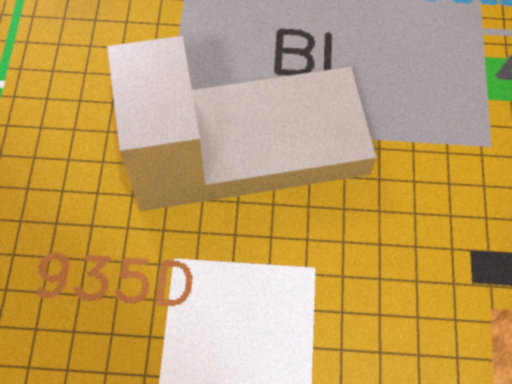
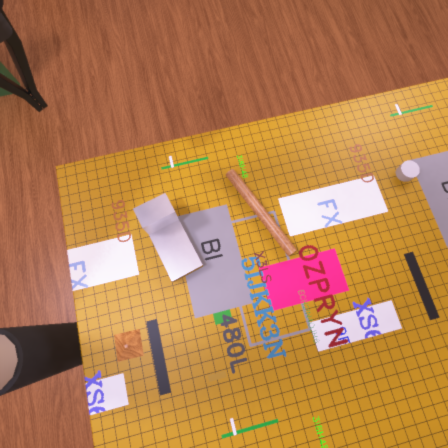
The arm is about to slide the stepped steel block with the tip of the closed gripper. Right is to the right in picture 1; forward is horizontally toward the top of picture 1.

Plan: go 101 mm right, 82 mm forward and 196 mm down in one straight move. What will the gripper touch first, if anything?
The stepped steel block
